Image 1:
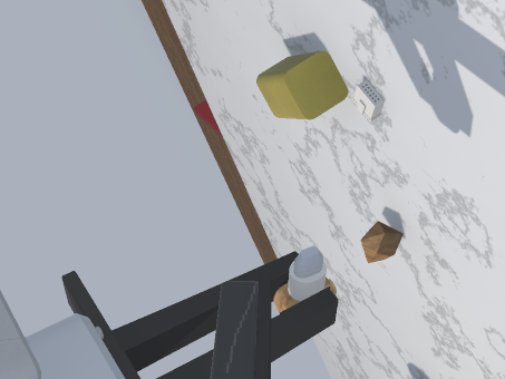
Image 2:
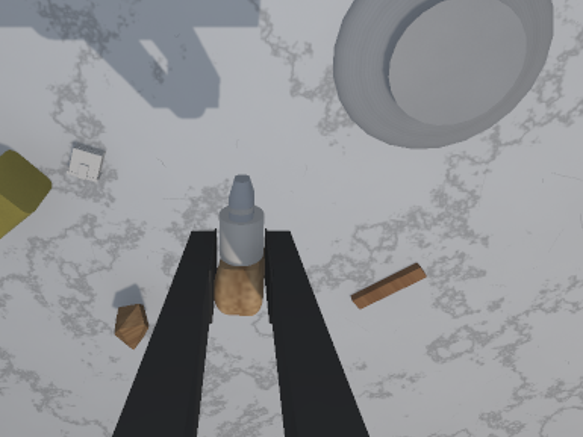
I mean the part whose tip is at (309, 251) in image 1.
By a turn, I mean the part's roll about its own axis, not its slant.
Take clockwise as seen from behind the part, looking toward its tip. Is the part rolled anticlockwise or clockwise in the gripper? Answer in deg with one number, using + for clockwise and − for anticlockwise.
-5
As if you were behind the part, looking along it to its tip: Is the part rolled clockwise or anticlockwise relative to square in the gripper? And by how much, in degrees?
Anticlockwise, 5°
